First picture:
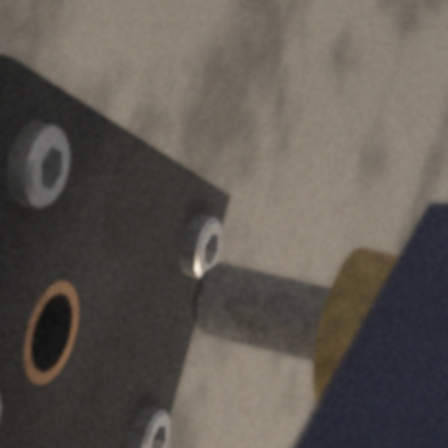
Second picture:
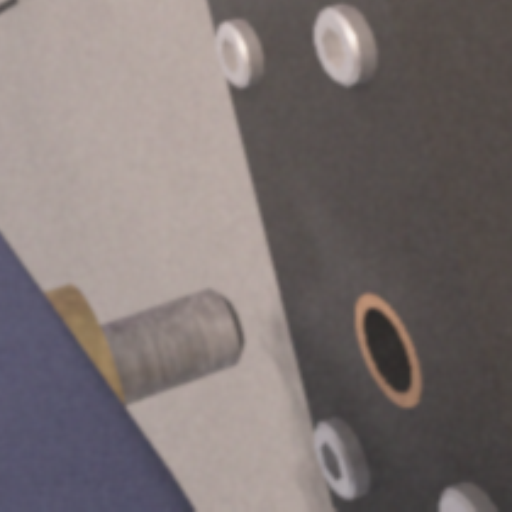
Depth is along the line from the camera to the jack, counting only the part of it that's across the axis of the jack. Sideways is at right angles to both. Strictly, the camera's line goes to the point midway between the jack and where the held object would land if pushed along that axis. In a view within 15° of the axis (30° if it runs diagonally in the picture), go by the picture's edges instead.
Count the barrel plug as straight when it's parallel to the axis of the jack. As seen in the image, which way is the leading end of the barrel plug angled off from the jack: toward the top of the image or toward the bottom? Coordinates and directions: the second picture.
top
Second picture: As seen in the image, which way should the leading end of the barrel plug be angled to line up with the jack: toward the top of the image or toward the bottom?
bottom
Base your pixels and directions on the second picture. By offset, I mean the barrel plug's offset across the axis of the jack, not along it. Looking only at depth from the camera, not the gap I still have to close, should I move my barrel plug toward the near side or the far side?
Toward the near side.
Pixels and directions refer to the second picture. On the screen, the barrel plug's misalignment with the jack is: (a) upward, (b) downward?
(a) upward
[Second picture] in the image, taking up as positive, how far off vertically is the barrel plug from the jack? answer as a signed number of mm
+4.8 mm
